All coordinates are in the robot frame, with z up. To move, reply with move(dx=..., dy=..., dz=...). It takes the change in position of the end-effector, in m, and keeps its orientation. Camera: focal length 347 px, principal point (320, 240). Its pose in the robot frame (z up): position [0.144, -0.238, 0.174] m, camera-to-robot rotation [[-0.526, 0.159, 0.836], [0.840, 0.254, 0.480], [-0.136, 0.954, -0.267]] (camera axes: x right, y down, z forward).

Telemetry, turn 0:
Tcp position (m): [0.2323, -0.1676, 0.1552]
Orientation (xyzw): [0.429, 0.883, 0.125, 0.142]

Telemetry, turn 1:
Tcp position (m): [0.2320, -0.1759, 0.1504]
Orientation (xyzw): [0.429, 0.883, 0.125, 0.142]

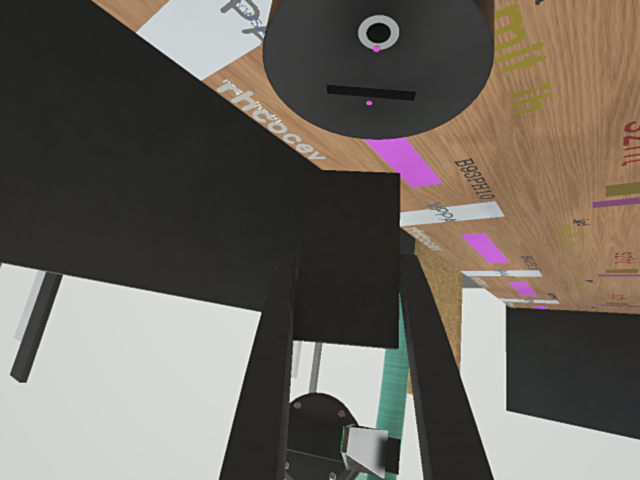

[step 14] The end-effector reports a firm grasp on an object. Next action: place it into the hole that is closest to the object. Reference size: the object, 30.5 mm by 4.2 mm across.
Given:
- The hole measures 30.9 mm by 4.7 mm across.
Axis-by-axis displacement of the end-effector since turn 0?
[-0.0003, -0.0083, -0.0048]
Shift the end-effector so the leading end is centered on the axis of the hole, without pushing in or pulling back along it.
move(dx=-0.0058, dy=-0.0014, dz=0.0000)
